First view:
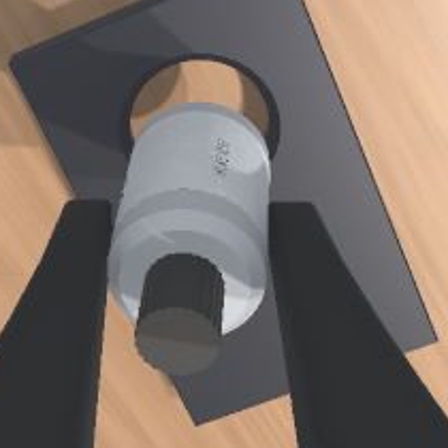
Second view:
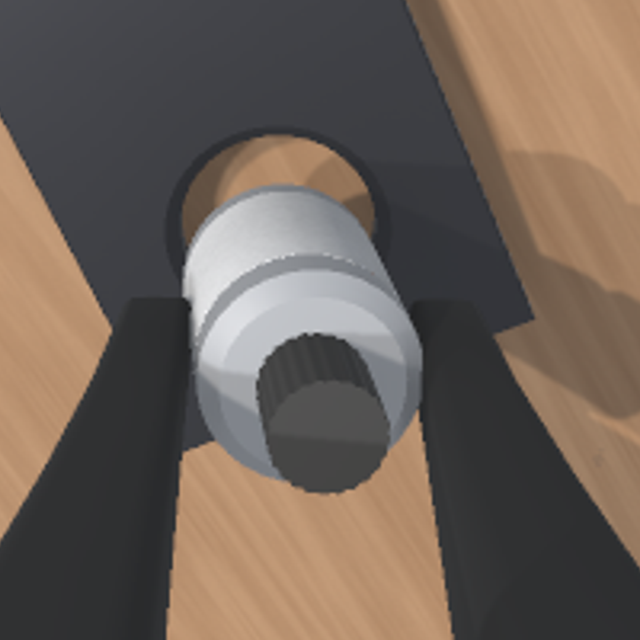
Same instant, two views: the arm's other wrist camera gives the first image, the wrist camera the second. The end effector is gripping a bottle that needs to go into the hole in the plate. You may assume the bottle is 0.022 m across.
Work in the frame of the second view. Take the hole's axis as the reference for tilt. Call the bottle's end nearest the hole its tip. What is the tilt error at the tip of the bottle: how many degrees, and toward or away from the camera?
6° away from the camera
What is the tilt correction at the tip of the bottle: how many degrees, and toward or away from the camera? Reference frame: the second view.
6° toward the camera
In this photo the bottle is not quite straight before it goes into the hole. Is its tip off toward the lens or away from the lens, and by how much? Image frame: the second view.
Away from the lens, 6°
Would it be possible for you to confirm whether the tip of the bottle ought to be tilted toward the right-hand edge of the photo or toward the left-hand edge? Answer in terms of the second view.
It ought to be tilted toward the right-hand edge.
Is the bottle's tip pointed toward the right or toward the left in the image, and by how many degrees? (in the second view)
Toward the left, 5°
